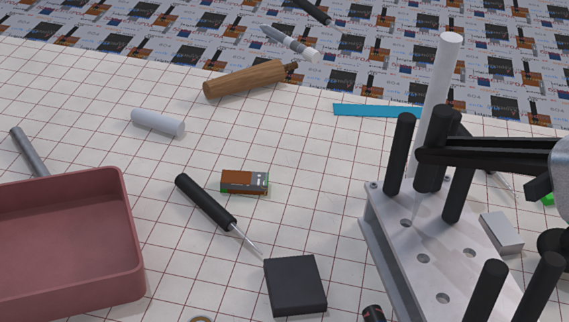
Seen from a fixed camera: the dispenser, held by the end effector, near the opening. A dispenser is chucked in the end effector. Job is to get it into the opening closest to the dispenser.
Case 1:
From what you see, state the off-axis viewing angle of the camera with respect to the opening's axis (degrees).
46.9
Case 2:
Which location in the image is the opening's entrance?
[406, 222]
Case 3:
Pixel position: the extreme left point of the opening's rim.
[399, 221]
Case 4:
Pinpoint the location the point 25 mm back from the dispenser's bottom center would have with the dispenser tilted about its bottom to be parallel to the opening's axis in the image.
[418, 196]
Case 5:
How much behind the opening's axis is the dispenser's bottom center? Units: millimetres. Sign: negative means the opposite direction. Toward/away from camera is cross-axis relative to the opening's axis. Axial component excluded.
0
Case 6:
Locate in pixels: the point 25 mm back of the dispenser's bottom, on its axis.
[418, 199]
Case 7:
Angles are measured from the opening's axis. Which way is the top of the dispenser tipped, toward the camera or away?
toward
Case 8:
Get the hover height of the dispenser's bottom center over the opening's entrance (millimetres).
3
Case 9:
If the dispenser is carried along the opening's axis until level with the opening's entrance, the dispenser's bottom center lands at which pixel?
[411, 224]
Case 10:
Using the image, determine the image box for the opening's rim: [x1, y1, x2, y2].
[399, 218, 412, 227]
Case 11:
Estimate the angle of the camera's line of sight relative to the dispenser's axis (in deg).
40.2
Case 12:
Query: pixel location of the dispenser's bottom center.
[411, 221]
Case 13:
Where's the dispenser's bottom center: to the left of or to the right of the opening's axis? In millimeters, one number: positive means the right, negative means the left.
4
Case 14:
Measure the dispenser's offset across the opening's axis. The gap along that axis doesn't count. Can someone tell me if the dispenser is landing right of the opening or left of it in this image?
It's landing right of it.
